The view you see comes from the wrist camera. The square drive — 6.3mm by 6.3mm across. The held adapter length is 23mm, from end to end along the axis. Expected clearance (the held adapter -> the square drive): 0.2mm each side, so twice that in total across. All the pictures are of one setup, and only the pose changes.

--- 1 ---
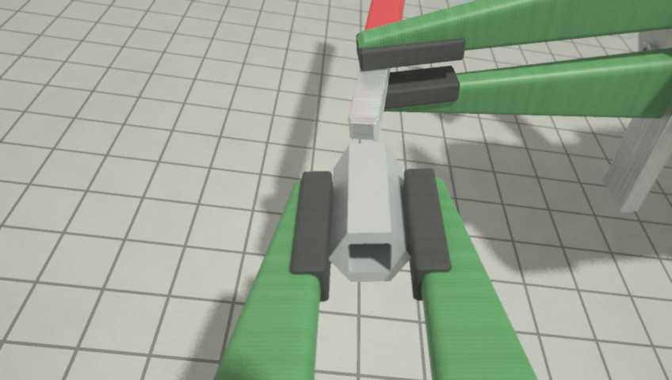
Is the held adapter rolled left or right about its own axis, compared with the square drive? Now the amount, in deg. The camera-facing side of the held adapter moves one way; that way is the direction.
0°

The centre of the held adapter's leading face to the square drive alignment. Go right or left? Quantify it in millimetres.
left, 2.1 mm

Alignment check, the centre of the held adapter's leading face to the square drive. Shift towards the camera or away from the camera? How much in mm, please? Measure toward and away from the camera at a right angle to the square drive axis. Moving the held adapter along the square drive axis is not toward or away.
away, 1.1 mm

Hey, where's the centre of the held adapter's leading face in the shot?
(367, 166)

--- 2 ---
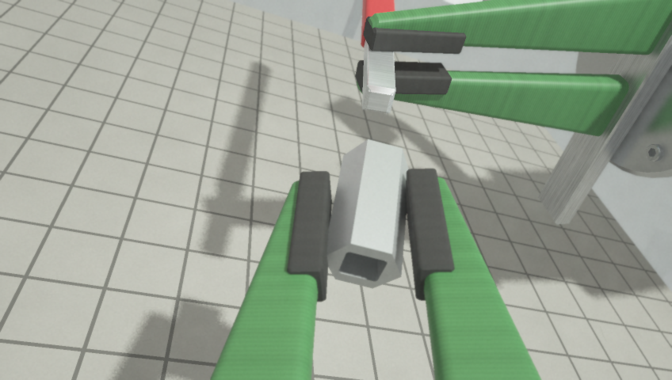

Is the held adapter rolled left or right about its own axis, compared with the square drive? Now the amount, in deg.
right, 5°

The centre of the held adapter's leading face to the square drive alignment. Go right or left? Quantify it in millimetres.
right, 0.4 mm

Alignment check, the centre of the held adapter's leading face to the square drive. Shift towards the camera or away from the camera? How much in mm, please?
towards, 1.9 mm

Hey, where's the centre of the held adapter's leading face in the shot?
(376, 163)

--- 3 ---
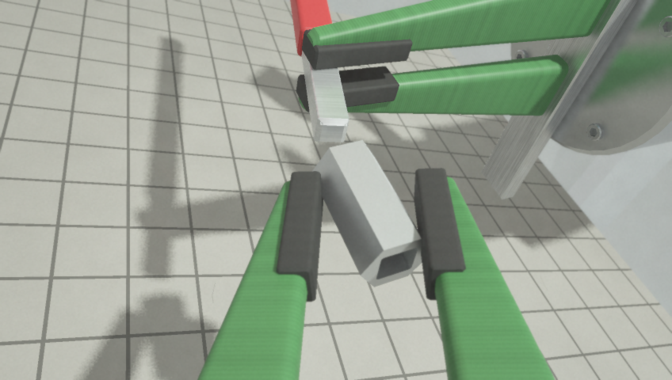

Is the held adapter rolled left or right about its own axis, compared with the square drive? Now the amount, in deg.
left, 5°

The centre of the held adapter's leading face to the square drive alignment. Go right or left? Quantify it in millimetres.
left, 1.0 mm

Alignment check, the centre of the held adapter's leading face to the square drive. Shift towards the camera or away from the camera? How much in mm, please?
towards, 1.5 mm

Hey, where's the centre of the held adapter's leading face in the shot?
(342, 164)

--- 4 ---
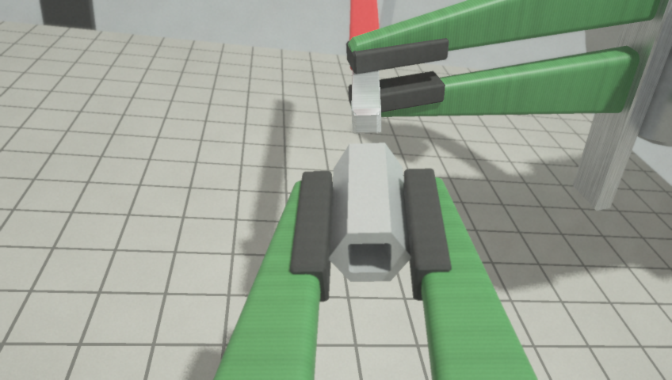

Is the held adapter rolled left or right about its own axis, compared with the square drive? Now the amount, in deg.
0°

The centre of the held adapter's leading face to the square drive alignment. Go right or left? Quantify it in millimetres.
0.0 mm

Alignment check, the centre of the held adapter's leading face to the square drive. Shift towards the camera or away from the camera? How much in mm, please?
0.0 mm

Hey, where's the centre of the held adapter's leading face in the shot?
(367, 166)
